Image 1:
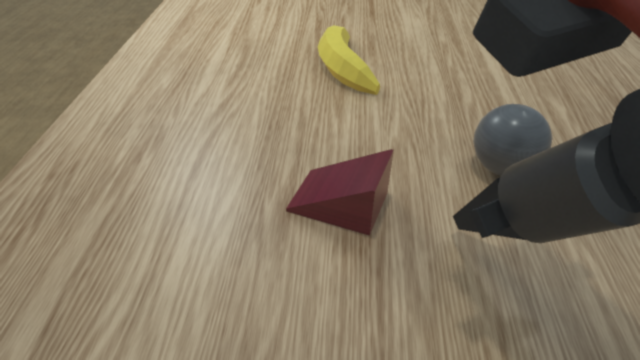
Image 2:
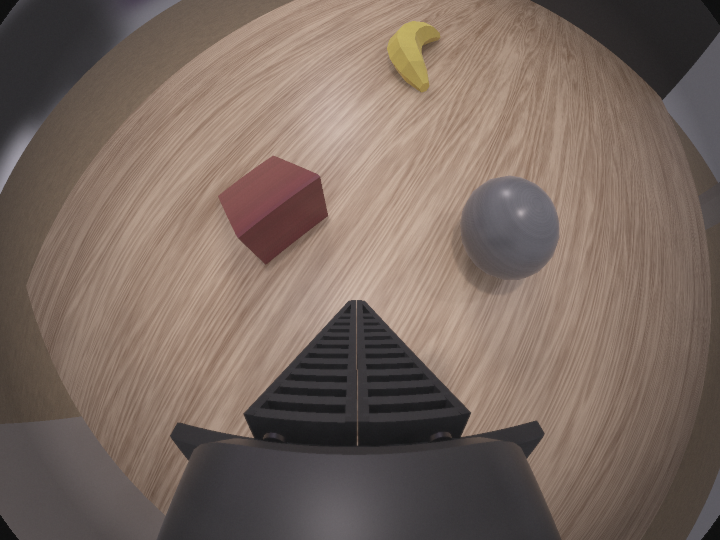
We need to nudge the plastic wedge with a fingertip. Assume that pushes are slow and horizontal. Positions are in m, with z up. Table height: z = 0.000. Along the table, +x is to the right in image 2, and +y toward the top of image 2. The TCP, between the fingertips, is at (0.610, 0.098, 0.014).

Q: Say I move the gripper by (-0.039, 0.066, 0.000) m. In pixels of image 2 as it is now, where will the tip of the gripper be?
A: (288, 192)

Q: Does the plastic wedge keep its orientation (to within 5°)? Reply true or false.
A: false
